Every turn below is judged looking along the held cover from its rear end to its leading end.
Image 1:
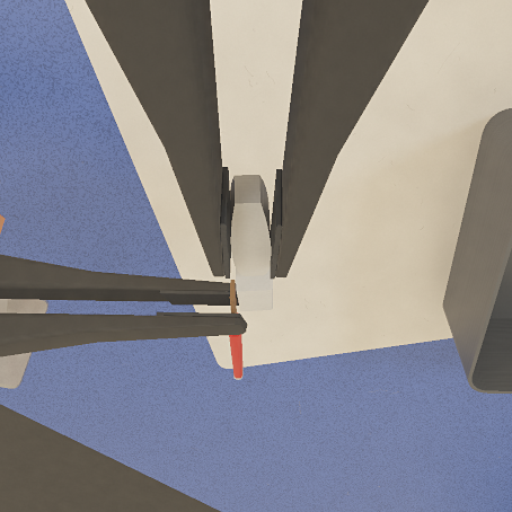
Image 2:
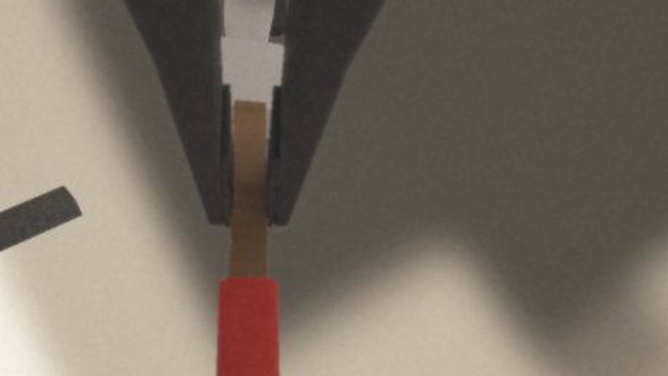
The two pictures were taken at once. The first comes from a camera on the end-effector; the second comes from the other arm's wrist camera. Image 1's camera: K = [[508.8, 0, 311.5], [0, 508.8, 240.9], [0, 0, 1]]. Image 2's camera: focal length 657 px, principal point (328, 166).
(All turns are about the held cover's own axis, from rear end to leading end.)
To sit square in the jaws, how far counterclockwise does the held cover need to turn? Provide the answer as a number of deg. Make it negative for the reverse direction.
-3
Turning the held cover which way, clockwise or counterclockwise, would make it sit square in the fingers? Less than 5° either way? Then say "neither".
neither
